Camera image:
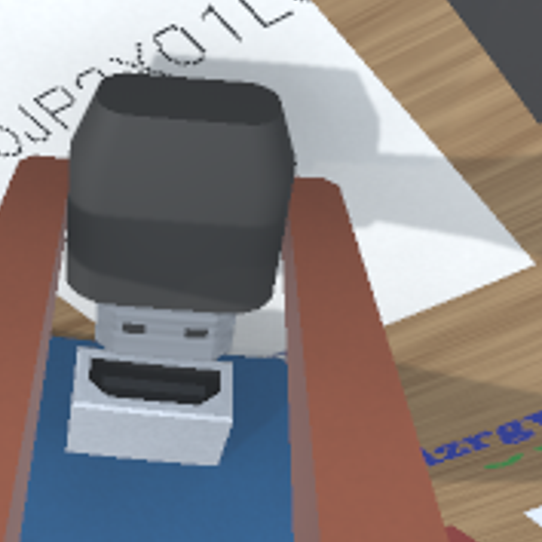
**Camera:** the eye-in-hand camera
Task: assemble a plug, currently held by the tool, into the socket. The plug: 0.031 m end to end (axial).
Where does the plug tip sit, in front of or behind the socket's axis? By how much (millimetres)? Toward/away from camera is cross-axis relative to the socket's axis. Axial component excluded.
0 mm
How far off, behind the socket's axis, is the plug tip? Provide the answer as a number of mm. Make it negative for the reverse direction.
0
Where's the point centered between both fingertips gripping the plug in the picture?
[178, 181]
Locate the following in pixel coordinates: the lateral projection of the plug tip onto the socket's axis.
[163, 344]
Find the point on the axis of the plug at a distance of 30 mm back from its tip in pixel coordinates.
[188, 109]
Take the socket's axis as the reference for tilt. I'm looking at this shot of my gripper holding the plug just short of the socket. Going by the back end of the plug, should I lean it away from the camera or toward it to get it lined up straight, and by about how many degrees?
Toward the camera, 10°
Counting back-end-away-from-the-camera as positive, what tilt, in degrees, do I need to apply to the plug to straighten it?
-10 degrees
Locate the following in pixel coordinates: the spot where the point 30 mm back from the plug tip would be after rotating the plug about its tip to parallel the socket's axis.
[204, 153]
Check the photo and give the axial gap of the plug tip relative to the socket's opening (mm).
8 mm
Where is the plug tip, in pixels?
[162, 344]
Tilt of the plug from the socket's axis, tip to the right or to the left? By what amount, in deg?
Right, 4°
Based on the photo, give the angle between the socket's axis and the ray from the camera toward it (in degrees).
31°
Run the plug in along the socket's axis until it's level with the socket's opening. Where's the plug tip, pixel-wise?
[154, 382]
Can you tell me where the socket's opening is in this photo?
[154, 382]
